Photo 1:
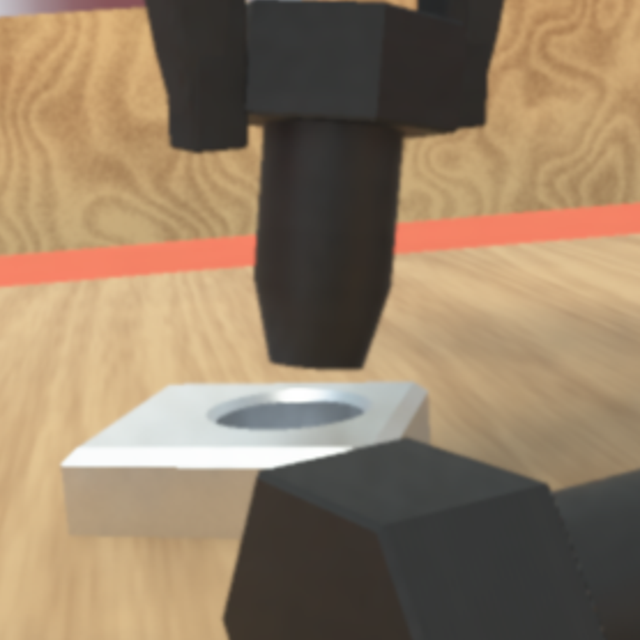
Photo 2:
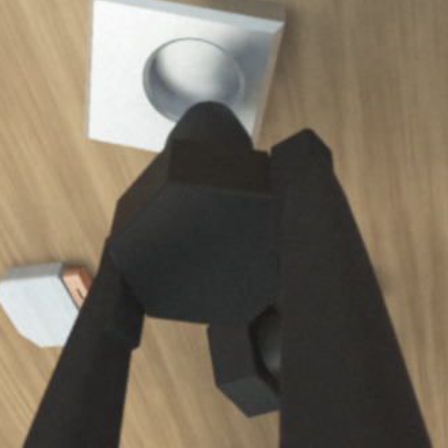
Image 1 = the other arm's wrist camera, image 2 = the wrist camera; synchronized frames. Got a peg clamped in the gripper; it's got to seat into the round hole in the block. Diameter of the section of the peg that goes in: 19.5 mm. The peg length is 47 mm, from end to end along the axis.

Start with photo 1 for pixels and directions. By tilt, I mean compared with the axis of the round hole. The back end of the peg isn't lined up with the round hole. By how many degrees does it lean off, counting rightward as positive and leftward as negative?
+8°
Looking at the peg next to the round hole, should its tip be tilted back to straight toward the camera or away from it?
Its tip should be tilted back away from the camera.
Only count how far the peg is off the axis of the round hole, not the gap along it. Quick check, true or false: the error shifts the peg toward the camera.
True
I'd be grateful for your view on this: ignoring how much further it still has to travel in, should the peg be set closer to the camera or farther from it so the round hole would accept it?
farther
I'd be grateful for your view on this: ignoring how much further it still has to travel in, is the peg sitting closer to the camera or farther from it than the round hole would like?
closer
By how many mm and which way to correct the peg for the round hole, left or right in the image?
4.3 mm left
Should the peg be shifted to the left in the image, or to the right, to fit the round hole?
It should be shifted to the left.
